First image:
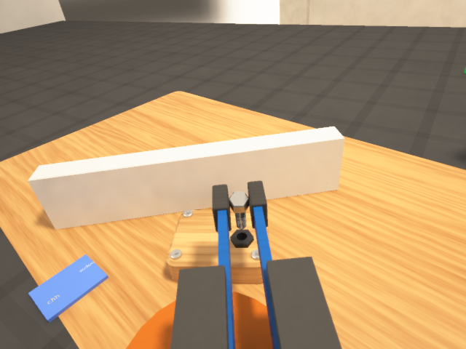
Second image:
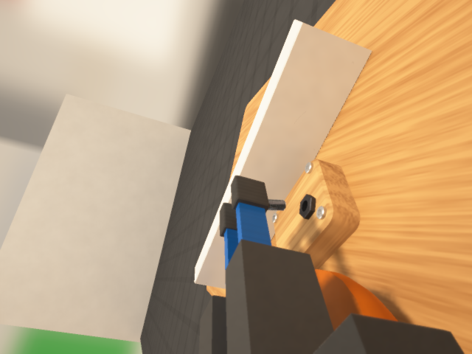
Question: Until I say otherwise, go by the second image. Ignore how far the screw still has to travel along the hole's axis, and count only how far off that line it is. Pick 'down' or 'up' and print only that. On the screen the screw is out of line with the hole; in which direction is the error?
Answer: down
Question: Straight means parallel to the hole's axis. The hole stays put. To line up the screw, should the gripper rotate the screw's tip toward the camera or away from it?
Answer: Rotate the tip 15° toward the camera.
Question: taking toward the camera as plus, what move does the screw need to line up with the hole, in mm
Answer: -3.9 mm
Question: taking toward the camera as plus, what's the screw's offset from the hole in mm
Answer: +3.9 mm
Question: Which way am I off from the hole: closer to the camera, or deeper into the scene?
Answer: Closer to the camera.
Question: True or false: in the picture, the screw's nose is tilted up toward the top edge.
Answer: True
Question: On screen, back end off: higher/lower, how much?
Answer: Lower, 10°
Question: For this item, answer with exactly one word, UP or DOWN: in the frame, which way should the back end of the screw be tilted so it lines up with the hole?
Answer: UP
